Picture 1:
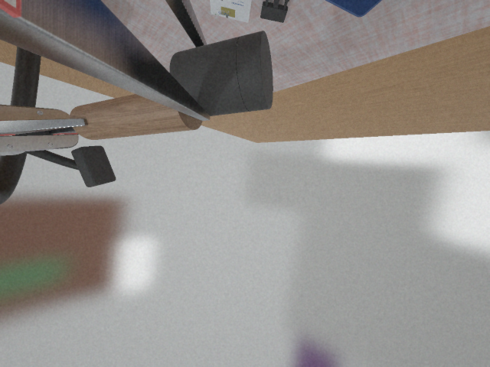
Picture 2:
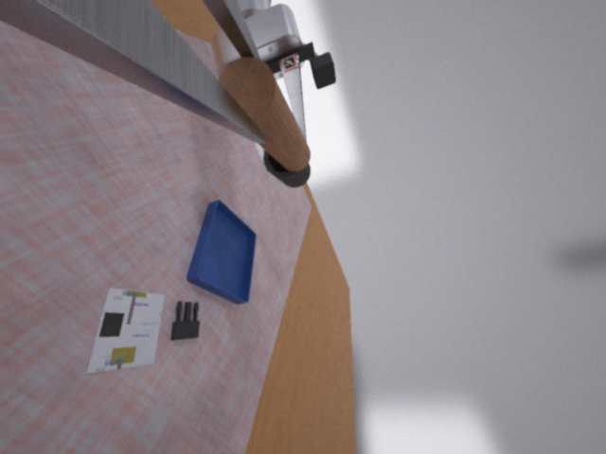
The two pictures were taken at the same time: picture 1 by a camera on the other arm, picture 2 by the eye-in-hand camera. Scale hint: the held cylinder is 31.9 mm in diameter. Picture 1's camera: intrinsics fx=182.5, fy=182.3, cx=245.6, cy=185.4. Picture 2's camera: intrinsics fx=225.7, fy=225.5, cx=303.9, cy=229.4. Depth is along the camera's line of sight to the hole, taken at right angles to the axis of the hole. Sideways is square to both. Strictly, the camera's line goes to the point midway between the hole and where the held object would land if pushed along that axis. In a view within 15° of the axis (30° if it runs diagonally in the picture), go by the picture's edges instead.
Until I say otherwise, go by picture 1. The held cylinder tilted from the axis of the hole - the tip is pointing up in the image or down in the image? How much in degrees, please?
0.7 degrees up
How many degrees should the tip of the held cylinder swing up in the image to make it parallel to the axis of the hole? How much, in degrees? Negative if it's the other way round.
-0.7
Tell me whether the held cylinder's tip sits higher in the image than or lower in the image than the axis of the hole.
lower
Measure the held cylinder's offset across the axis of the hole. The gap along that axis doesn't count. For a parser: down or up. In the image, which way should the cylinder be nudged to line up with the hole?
up
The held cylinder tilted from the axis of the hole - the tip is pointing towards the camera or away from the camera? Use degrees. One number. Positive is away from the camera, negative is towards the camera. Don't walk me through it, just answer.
-2.9
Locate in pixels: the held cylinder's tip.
[191, 107]
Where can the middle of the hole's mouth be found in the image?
[189, 87]
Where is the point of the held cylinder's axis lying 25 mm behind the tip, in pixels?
[164, 111]
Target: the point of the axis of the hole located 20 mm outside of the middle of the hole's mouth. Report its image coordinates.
[167, 91]
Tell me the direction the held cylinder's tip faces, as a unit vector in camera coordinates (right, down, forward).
[0.94, 0.02, -0.35]
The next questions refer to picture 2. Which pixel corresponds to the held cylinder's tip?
[295, 155]
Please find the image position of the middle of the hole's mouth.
[282, 156]
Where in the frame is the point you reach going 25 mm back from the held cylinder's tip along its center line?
[289, 147]
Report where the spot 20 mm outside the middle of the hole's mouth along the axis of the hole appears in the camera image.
[277, 149]
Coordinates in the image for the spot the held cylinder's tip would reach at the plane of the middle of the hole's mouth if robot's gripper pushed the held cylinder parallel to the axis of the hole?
[295, 155]
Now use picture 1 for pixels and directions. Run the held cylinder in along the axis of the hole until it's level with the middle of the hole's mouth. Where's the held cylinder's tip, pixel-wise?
[192, 107]
